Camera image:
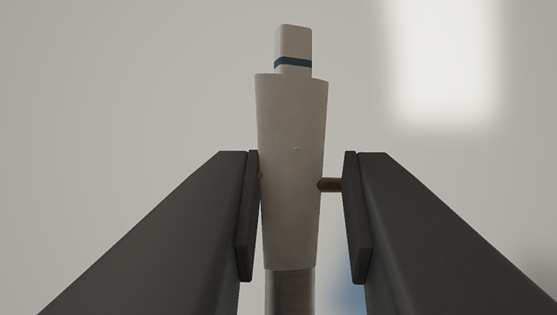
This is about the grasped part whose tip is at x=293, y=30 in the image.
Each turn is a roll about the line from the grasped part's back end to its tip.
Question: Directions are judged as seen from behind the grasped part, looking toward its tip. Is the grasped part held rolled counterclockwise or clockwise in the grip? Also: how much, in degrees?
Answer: Clockwise, 23°
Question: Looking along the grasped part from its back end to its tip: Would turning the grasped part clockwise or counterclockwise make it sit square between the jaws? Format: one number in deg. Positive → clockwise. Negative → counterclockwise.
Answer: -23
